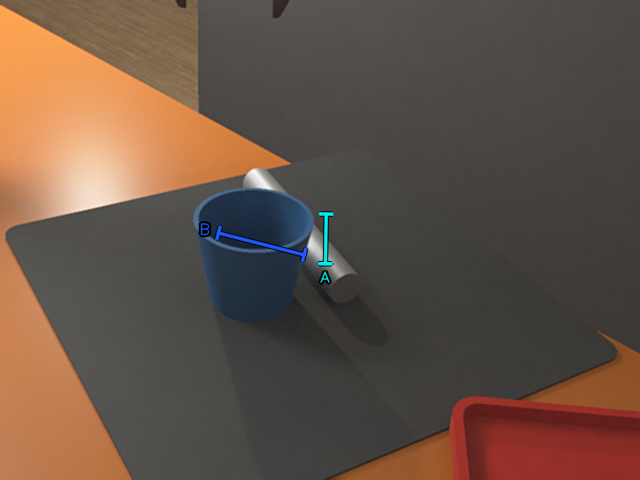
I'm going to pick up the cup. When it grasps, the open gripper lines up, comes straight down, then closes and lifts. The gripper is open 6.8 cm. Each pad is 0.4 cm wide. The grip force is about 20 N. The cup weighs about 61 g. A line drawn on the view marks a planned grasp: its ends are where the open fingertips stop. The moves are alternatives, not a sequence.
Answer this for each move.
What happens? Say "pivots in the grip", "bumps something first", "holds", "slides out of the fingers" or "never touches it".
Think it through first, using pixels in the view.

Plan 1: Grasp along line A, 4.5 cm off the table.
Open fingertips: (325, 263) and (326, 214)
Way in: clear.
Between the pads: nothing. They close 0.8 cm to the side of it.
Answer: never touches it

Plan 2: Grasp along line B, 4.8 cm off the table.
Open fingertips: (218, 233) and (304, 254)
Way in: a finger hits the cup at (309, 230).
Answer: bumps something first
